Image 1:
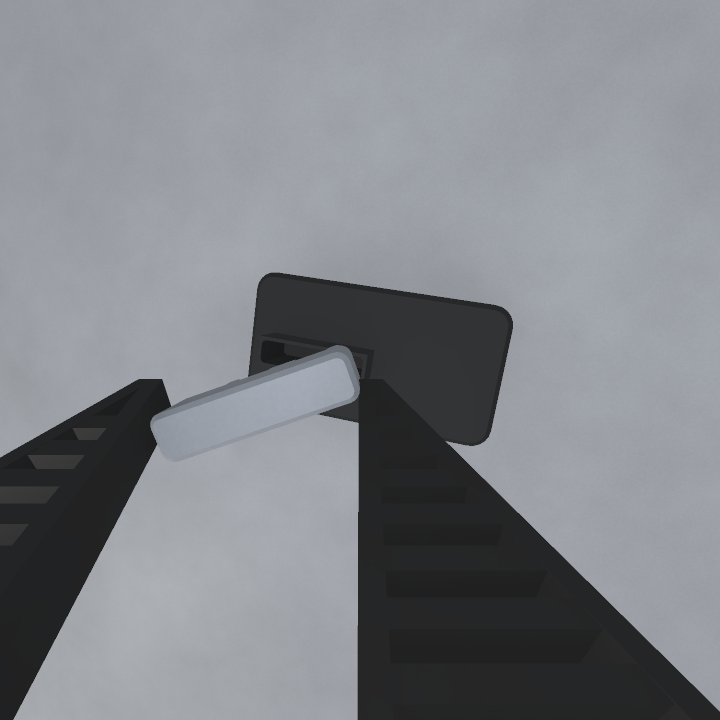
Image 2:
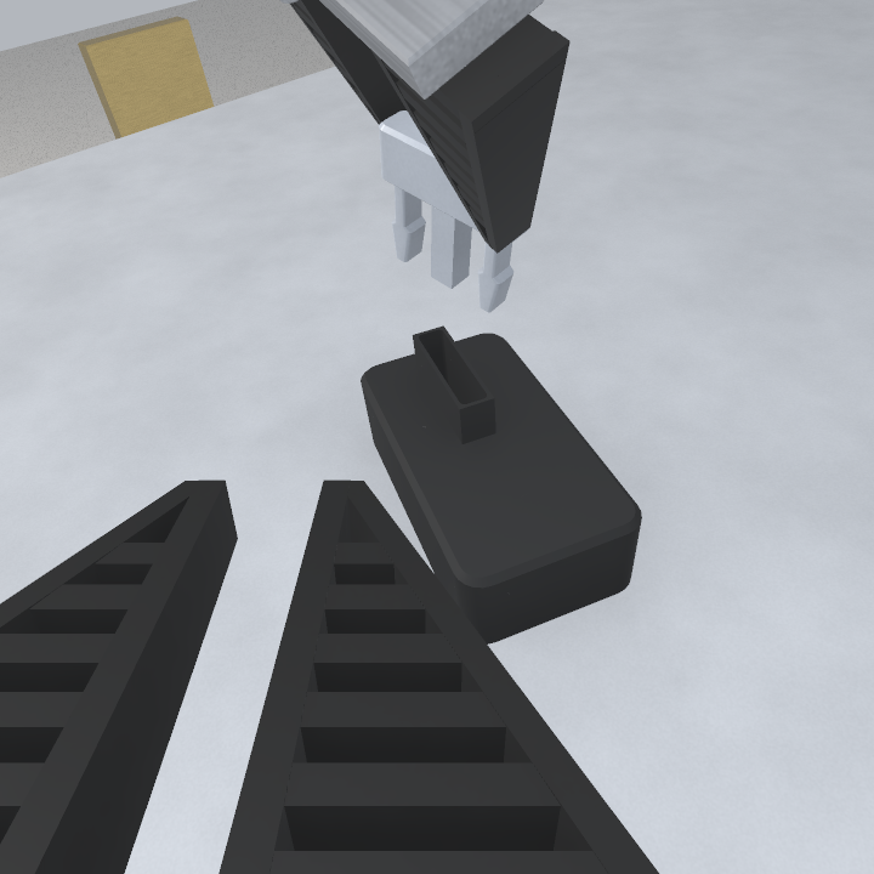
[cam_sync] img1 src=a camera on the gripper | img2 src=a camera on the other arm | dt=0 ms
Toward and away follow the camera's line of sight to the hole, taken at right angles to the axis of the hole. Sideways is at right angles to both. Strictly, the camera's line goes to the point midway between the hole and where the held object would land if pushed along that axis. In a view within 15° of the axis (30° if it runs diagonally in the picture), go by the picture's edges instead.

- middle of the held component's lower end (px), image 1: (287, 375)
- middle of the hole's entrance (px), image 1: (310, 359)
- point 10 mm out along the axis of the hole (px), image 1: (300, 364)
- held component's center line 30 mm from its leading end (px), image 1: (262, 400)
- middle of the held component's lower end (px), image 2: (449, 277)
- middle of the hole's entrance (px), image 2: (450, 364)
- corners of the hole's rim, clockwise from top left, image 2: (417, 335), (441, 328), (488, 396), (461, 405)
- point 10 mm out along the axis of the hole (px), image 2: (448, 337)
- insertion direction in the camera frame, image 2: [0.08, 0.71, 0.70]
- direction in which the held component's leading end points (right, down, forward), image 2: [-0.02, 0.58, 0.81]
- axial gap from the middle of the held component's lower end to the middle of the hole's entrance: 31.4 mm
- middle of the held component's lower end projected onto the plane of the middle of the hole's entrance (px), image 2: (457, 370)
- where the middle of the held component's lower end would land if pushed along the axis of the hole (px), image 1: (320, 359)
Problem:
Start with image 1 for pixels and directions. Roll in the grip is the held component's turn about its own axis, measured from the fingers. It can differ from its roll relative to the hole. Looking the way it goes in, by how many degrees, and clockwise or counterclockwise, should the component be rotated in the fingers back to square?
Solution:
It should be rotated 19.2° clockwise back to square.
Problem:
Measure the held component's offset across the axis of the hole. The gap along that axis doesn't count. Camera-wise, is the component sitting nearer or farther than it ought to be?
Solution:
nearer
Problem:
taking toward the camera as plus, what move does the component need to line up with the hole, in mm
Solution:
-3.5 mm
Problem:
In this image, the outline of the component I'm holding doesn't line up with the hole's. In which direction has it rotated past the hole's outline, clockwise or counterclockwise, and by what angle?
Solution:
Counterclockwise, 27.9°.
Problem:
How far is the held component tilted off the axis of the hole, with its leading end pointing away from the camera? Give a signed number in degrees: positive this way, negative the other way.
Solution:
10.6
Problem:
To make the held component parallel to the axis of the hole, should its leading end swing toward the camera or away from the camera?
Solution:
toward
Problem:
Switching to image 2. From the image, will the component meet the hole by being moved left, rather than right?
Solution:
Yes
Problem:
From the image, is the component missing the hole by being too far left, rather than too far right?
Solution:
No
